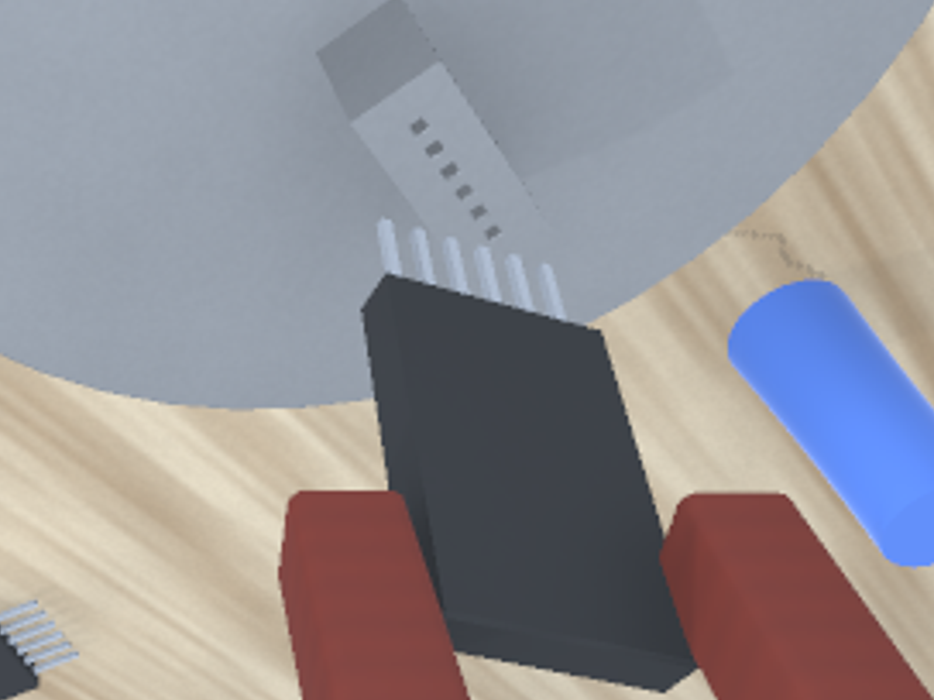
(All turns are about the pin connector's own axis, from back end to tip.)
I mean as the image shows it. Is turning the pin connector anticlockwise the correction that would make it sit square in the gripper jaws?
yes
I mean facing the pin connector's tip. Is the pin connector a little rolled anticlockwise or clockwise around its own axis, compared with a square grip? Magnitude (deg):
anticlockwise, 17°
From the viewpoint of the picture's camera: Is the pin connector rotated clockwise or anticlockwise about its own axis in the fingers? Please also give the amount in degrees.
clockwise, 17°
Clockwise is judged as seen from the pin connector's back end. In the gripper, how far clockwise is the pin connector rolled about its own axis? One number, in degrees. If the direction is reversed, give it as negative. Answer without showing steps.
17
